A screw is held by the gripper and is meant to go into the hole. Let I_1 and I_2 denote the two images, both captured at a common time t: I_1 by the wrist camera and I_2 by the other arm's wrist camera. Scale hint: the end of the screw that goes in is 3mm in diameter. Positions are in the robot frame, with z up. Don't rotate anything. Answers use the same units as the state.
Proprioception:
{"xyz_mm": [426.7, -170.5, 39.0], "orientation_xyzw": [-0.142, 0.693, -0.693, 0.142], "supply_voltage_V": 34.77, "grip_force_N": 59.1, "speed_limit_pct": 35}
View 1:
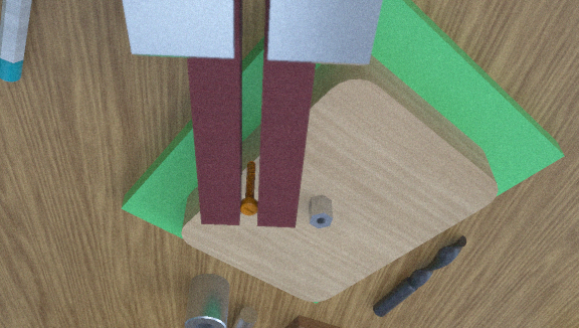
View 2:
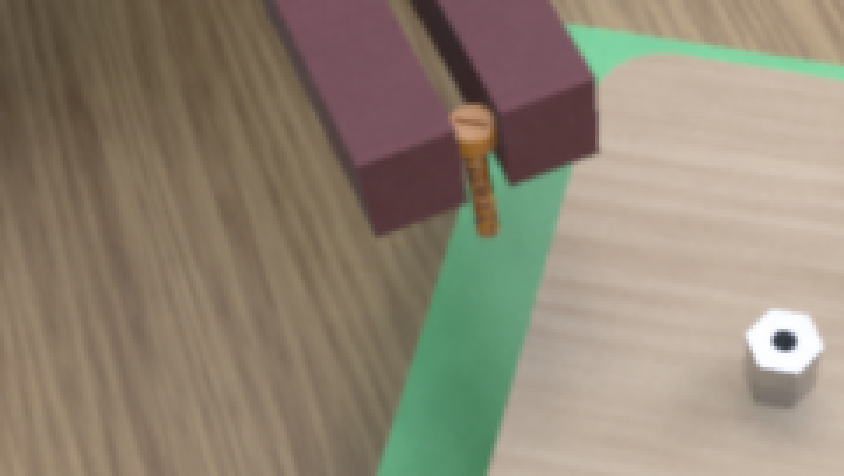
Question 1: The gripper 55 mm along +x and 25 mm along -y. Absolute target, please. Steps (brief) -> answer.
Now at [426.7, -170.5, 39.0]
Move by [55.0, -25.0, 0.0]
x: 426.7 + 55.0 = 481.7
y: -170.5 - 25.0 = -195.5
z: 39.0 + 0.0 = 39.0
Final answer: [481.7, -195.5, 39.0]

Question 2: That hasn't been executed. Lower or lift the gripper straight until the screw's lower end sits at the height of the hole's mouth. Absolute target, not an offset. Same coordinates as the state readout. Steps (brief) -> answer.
Now at [426.7, -170.5, 39.0]
Move by [0.0, 0.0, -2.3]
x: 426.7 + 0.0 = 426.7
y: -170.5 + 0.0 = -170.5
z: 39.0 - 2.3 = 36.7
Final answer: [426.7, -170.5, 36.7]
